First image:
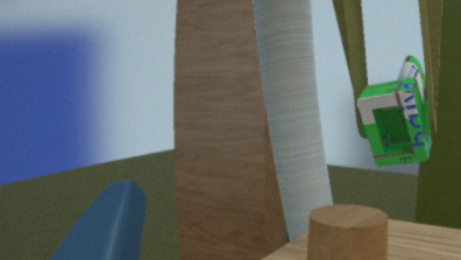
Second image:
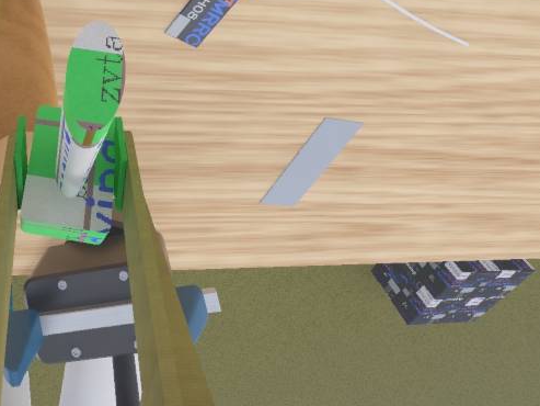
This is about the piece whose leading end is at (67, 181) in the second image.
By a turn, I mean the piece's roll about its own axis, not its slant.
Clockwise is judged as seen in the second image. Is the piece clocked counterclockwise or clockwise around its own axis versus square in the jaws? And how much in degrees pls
6.9 deg clockwise
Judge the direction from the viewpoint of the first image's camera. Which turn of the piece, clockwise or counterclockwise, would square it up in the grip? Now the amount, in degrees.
6.9 deg clockwise
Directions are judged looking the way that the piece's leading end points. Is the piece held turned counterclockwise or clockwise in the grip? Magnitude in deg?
6.9 deg clockwise
